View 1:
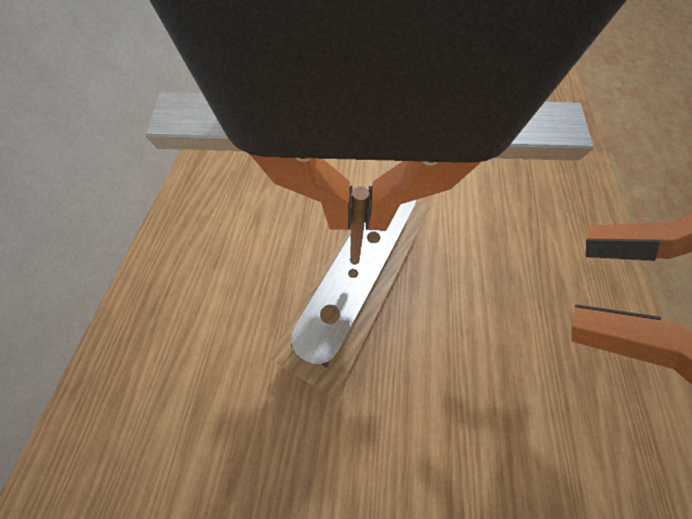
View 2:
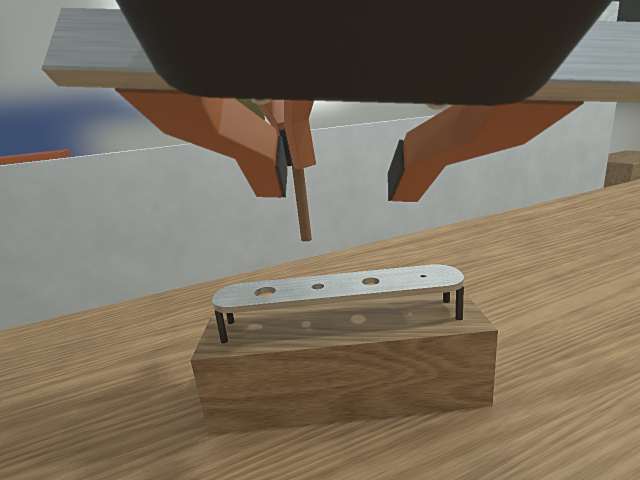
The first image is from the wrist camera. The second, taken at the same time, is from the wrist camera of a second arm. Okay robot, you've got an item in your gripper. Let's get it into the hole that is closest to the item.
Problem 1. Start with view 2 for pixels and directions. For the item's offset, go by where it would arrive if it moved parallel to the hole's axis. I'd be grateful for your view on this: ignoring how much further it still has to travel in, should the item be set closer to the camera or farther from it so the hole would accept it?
farther

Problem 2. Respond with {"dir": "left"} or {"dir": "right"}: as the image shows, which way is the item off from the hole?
{"dir": "left"}

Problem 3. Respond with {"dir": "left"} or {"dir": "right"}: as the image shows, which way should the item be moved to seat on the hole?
{"dir": "right"}
